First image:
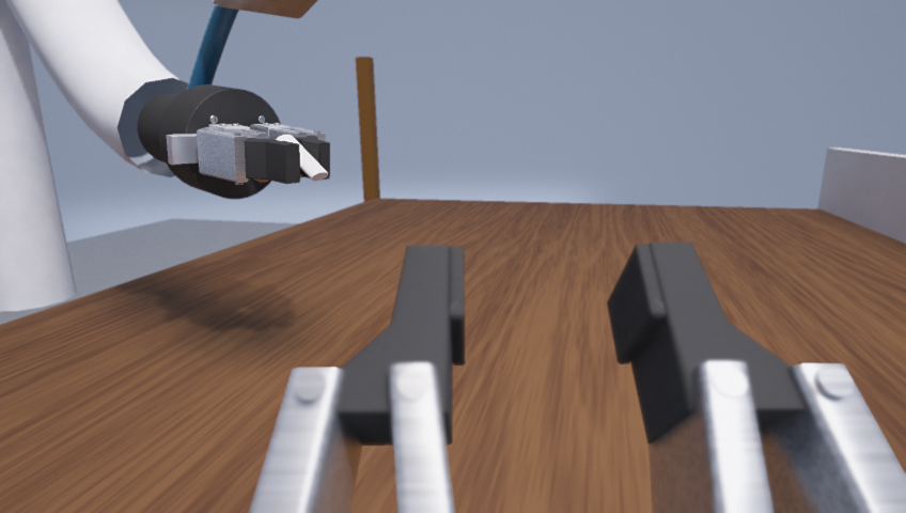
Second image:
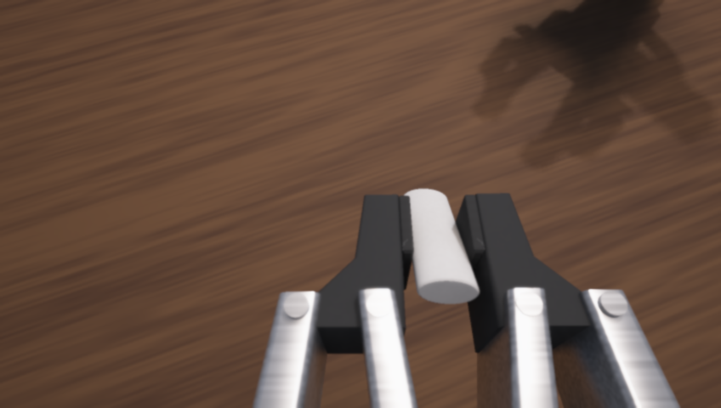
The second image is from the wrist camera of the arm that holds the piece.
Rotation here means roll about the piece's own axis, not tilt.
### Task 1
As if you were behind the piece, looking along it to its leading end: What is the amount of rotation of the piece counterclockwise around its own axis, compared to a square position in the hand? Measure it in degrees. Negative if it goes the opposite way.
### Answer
-5

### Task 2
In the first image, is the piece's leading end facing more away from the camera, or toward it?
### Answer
Toward
